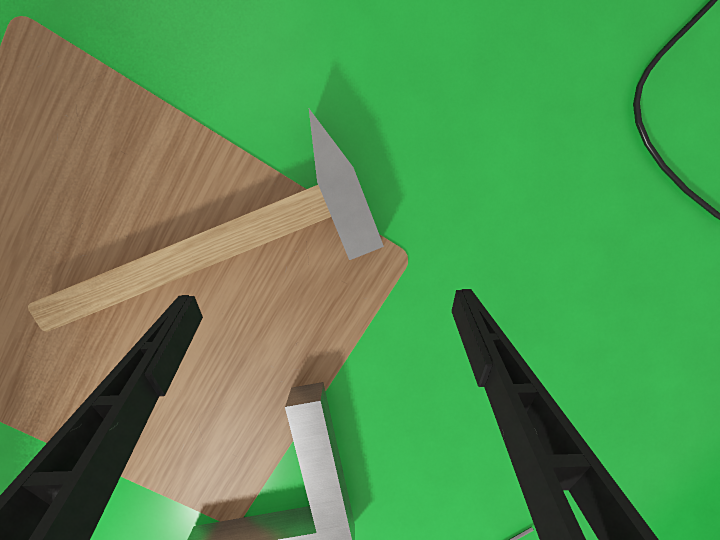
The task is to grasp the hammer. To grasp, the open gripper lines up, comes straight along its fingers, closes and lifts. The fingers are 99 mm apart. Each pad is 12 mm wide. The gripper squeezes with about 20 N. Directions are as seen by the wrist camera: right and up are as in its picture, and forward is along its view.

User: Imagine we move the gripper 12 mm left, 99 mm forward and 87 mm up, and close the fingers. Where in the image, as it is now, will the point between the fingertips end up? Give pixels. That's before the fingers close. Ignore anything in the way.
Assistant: (324, 162)

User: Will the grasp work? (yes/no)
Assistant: no
